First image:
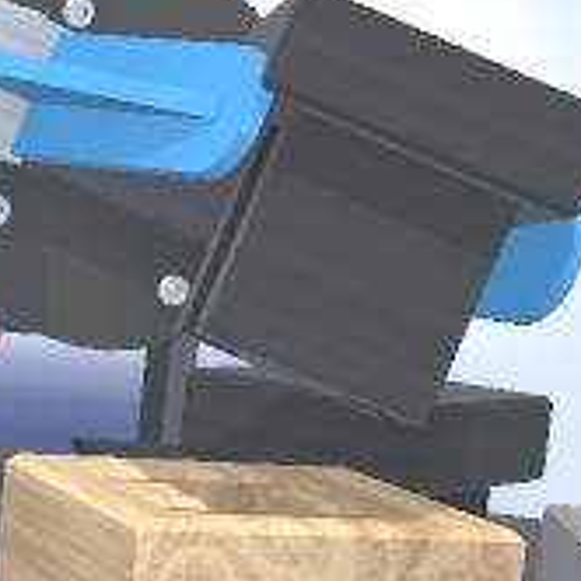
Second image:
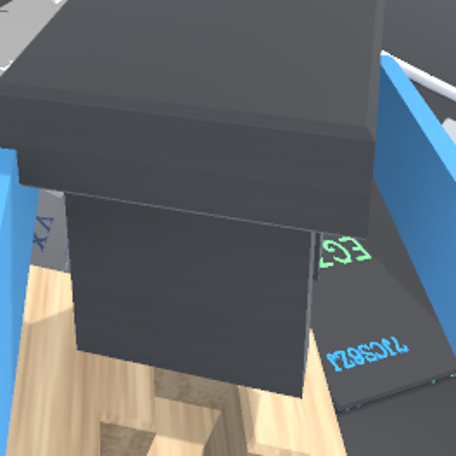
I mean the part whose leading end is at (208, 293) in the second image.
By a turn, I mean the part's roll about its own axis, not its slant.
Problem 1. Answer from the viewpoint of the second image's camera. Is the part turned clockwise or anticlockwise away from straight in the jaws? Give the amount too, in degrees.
17 degrees clockwise
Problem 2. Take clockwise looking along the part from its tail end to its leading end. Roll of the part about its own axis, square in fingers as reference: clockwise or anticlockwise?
clockwise
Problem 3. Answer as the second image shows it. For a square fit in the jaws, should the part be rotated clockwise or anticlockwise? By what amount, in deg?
17 degrees anticlockwise
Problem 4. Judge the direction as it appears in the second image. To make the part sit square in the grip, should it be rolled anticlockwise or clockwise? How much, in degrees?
17 degrees anticlockwise
